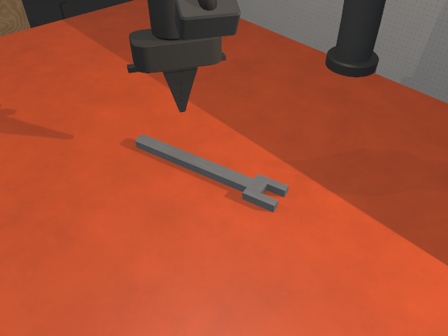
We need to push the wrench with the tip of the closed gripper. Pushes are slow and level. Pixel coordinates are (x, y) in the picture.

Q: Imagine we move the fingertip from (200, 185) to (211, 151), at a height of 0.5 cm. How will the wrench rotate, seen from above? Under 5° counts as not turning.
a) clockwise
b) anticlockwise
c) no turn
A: a
